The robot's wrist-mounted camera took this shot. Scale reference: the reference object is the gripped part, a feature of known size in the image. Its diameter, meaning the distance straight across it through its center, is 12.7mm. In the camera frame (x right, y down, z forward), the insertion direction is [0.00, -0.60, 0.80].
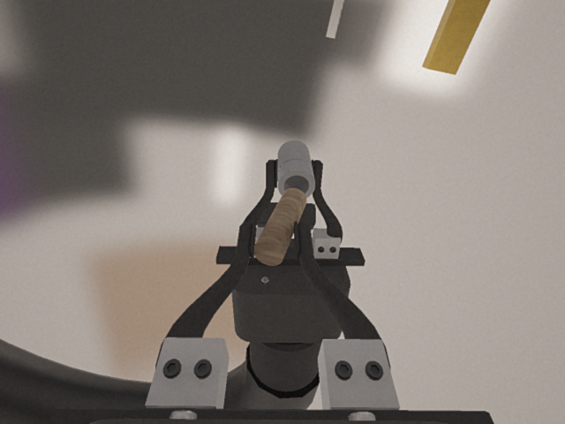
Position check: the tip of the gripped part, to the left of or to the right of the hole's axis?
left
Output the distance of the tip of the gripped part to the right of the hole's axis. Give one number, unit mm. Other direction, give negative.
-1.5
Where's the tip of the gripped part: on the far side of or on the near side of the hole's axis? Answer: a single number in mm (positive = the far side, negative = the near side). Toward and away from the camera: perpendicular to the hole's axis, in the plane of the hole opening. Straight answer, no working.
0.2
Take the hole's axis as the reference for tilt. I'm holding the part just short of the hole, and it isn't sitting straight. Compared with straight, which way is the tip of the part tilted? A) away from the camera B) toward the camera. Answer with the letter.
A
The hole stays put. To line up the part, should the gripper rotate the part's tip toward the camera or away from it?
Rotate the tip 3° toward the camera.
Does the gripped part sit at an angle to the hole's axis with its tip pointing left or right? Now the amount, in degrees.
right, 18°
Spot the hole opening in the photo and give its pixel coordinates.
(296, 186)
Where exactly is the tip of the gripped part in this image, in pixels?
(294, 198)
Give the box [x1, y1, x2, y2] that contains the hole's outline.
[283, 175, 309, 196]
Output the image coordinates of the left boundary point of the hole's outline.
(283, 187)
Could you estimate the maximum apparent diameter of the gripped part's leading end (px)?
25 px
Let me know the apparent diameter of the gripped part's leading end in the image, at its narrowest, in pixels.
20 px
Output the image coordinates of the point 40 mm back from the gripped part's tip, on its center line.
(268, 253)
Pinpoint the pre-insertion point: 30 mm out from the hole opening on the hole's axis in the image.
(299, 222)
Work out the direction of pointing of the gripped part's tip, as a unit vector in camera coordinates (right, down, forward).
[0.31, -0.56, 0.76]
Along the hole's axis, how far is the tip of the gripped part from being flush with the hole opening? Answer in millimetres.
10.9 mm
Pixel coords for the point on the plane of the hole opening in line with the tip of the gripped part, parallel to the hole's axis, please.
(293, 186)
